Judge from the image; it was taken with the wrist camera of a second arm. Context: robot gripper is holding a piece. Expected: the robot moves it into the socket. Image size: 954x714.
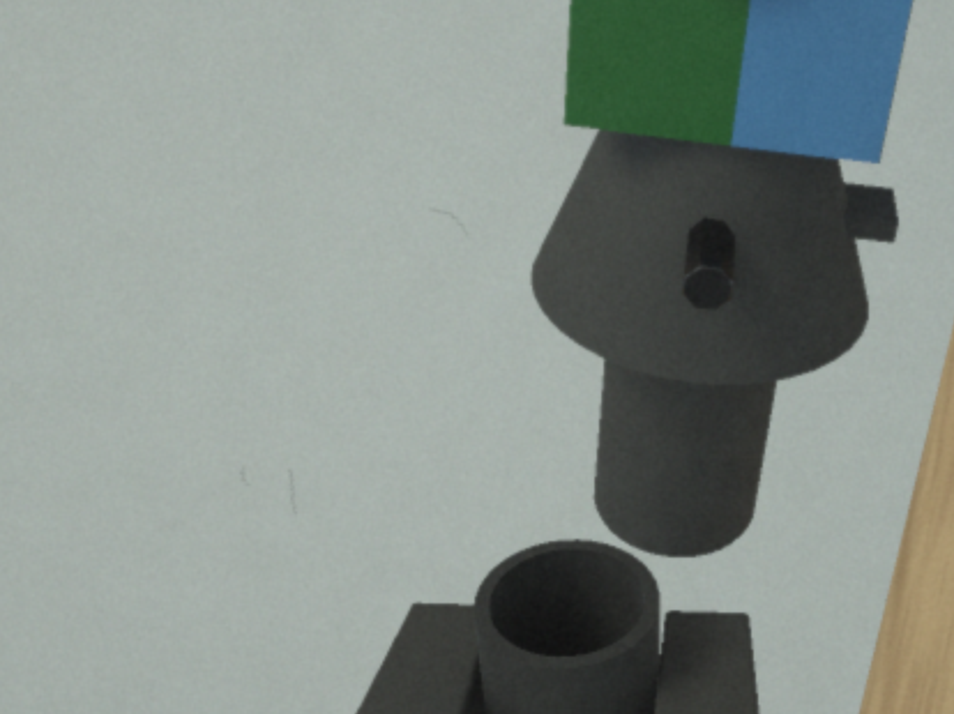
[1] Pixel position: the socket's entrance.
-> [567, 600]
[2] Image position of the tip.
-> [674, 504]
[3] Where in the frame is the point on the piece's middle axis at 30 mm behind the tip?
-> [716, 170]
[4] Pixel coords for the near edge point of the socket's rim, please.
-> [566, 656]
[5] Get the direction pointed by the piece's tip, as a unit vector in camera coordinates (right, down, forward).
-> [-0.12, 0.80, 0.58]
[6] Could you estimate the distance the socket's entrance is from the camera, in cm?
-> 11.6 cm
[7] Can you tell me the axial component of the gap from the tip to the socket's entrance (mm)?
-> 11 mm
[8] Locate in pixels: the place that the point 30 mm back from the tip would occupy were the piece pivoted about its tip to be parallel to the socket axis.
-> [673, 162]
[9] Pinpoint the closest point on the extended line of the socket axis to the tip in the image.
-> [560, 496]
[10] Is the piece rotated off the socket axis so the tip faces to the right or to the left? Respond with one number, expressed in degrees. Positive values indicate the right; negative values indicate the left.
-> -5
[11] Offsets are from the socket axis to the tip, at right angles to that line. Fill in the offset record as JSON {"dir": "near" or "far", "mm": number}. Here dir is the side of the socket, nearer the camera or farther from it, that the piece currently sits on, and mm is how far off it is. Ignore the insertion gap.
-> {"dir": "near", "mm": 2}
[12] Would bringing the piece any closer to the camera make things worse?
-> Yes
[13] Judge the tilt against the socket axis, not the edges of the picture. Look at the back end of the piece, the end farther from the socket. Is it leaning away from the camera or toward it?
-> Toward it
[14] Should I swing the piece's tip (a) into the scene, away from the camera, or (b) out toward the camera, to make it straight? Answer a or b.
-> b
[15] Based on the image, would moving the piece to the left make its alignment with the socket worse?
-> No
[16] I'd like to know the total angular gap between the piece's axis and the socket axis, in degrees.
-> 6 degrees
